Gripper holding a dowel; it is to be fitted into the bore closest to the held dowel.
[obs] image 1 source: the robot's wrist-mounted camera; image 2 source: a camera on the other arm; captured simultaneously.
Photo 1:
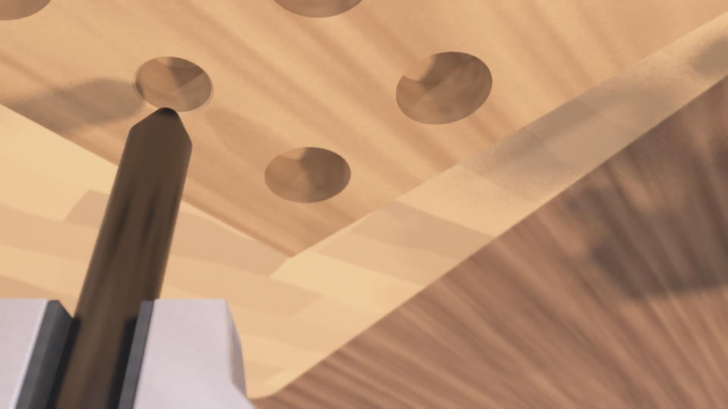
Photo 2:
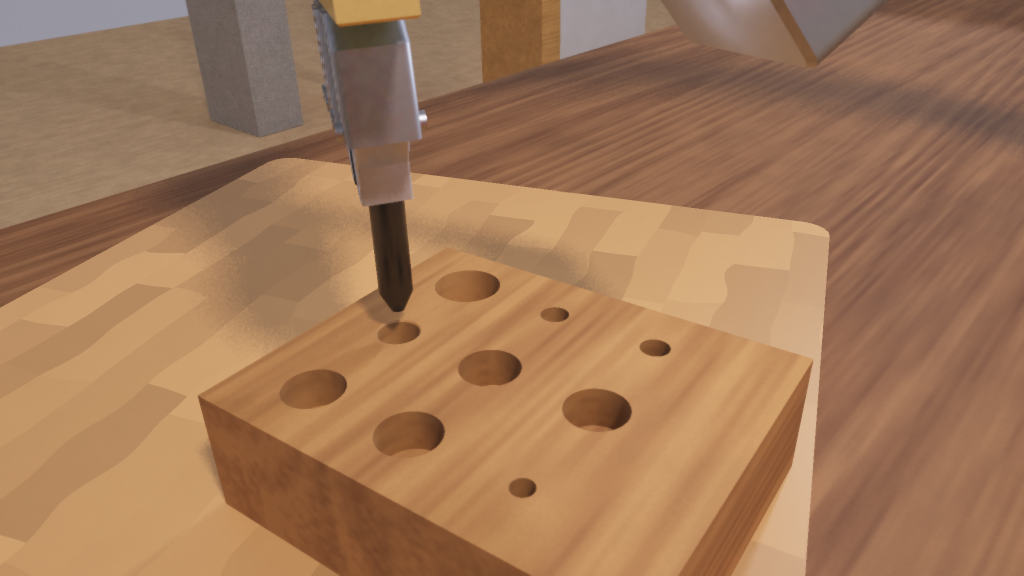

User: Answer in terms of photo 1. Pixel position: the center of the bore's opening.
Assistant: (173, 87)

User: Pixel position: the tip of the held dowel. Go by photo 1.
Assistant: (167, 115)

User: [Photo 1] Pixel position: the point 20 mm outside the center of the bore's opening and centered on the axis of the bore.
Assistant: (162, 184)

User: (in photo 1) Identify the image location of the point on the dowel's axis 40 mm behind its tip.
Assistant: (103, 362)

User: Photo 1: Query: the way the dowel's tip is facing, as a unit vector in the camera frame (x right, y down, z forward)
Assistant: [0.00, -0.79, 0.62]

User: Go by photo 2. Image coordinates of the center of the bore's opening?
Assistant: (398, 331)

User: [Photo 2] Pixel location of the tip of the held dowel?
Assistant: (398, 309)

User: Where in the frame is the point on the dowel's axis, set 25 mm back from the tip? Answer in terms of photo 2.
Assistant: (388, 222)

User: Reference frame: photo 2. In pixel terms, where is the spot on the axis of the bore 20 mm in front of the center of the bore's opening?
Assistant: (391, 267)

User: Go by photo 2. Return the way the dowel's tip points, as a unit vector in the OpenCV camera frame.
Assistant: [0.04, 0.91, 0.41]

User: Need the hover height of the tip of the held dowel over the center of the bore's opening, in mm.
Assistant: 7 mm

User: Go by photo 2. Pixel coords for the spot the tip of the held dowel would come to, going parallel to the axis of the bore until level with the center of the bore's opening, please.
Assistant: (400, 331)

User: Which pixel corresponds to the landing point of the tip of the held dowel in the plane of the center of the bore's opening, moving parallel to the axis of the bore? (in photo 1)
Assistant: (171, 84)

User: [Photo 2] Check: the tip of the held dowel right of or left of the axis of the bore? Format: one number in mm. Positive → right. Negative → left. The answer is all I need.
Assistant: +1

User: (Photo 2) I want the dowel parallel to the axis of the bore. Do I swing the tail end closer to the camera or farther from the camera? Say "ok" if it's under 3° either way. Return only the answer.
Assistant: closer

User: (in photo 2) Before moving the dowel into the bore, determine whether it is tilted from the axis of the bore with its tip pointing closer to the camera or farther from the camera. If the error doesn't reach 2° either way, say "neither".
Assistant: closer

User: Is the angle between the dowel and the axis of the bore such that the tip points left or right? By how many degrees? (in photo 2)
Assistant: 0°

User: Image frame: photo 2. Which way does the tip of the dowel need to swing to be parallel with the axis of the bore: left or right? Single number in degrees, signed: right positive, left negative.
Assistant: 0

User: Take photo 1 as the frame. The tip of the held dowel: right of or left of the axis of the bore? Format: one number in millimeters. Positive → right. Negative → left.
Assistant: 0
